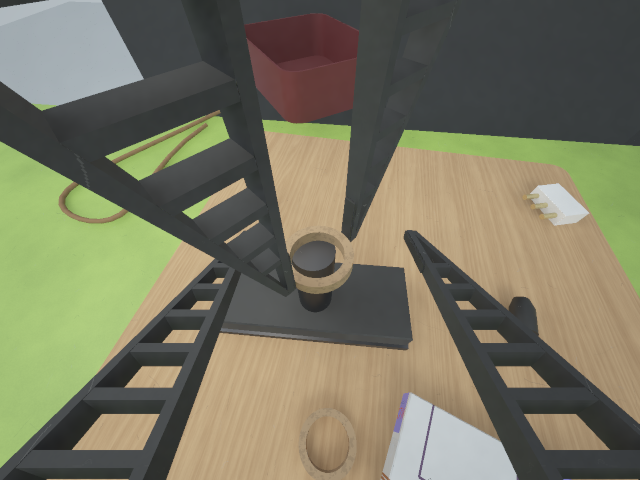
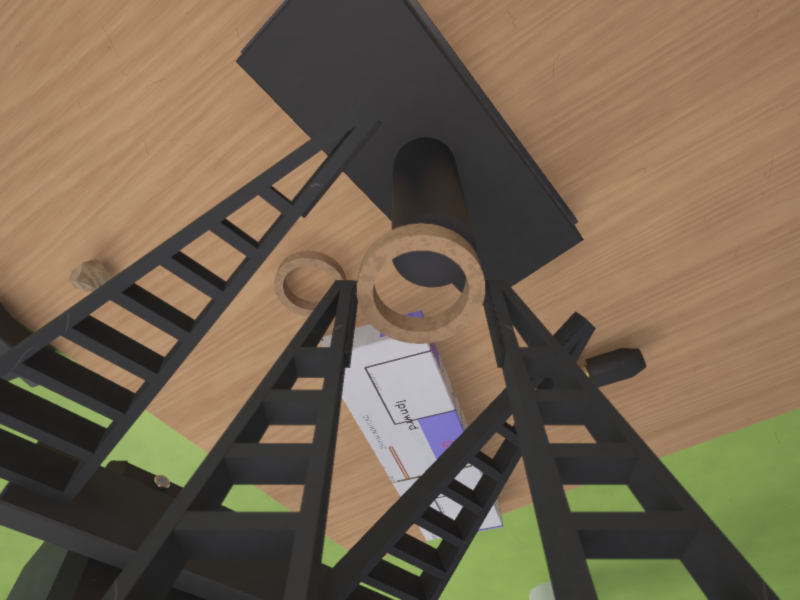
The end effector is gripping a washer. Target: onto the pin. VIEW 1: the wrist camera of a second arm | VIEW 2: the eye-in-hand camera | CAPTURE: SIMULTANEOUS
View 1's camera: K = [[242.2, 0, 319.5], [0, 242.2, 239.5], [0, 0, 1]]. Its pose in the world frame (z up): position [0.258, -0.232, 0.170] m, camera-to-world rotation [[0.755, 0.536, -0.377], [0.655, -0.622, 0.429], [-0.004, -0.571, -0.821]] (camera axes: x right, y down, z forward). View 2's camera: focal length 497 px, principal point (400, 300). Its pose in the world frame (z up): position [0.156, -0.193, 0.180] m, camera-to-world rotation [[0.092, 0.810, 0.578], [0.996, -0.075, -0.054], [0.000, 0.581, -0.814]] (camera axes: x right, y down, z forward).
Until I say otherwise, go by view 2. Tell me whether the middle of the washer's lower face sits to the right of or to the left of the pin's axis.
Left
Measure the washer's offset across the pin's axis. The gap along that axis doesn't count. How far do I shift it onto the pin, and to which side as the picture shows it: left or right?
3.9 mm to the right
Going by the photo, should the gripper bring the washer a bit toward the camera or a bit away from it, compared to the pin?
A bit toward the camera, 6.2 mm.
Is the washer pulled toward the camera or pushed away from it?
pushed
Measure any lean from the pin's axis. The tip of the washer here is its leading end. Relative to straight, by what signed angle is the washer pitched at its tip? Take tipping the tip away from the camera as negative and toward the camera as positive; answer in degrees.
-2°
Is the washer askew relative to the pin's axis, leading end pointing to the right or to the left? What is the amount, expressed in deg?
0°
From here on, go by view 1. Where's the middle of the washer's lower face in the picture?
(317, 261)
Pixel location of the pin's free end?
(313, 250)
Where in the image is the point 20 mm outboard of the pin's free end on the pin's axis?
(311, 223)
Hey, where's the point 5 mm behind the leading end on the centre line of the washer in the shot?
(317, 255)
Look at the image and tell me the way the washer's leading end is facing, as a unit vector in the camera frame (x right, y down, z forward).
[0.03, 0.60, 0.80]
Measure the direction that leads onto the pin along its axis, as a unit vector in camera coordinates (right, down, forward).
[0.00, 0.57, 0.82]
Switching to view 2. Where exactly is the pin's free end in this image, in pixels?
(433, 251)
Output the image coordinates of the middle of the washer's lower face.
(419, 279)
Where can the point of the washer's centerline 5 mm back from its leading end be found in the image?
(420, 290)
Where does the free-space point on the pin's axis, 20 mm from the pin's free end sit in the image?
(438, 300)
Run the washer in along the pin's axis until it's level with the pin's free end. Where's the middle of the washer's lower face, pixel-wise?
(419, 274)
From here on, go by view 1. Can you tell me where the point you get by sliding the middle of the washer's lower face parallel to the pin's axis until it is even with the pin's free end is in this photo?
(317, 264)
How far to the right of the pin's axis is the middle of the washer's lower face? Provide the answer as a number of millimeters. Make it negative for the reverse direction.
1.9
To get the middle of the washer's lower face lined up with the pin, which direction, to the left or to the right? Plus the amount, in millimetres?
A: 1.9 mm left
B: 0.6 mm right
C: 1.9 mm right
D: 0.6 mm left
A
